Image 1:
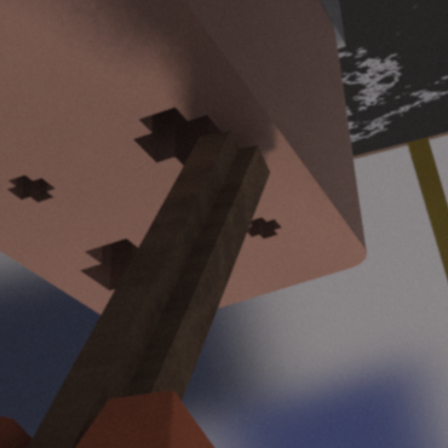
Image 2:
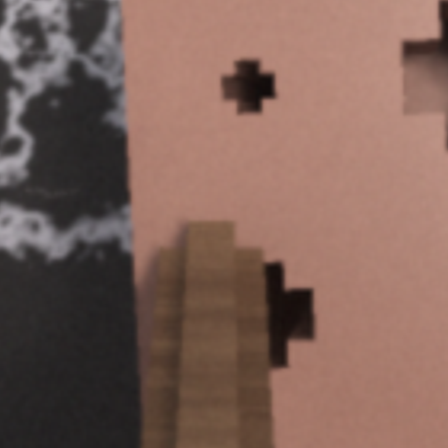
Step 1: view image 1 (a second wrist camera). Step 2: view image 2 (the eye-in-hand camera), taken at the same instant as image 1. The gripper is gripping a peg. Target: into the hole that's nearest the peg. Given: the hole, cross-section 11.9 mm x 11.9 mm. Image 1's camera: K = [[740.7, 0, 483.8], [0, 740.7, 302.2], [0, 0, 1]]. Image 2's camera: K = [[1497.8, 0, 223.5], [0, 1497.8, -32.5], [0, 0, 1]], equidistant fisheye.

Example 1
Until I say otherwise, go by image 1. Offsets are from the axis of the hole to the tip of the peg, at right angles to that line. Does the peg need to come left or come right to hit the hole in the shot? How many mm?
Left, 7.0 mm
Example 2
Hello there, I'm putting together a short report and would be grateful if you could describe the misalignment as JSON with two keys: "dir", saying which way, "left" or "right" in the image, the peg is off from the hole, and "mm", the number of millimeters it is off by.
{"dir": "right", "mm": 7.0}
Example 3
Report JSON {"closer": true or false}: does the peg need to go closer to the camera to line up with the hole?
{"closer": true}
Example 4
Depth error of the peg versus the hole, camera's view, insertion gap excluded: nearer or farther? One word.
farther
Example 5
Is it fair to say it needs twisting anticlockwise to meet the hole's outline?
Yes
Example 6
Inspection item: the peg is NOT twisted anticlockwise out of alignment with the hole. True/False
True
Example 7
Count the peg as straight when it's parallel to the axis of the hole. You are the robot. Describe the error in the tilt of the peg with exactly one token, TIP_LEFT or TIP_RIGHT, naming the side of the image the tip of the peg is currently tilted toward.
TIP_RIGHT
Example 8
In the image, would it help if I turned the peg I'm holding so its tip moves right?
No
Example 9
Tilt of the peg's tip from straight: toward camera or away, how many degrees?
Away, 15°
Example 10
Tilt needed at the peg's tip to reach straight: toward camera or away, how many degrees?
Toward, 15°
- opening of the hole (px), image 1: (181, 139)
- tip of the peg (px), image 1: (230, 165)
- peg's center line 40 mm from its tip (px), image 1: (143, 350)
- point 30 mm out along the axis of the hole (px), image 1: (180, 311)
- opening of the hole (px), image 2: (260, 316)
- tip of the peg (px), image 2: (211, 267)
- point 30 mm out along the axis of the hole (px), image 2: (225, 358)
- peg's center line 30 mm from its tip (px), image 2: (209, 410)
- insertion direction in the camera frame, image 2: [0.13, 0.10, 0.99]
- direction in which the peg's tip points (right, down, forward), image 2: [0.00, -0.24, 0.97]
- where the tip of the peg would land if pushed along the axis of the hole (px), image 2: (214, 265)
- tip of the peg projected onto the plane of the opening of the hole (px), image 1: (230, 153)
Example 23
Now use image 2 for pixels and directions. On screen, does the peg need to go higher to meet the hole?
No
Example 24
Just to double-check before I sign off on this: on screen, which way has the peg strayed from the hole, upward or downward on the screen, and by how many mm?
Upward, 5.5 mm
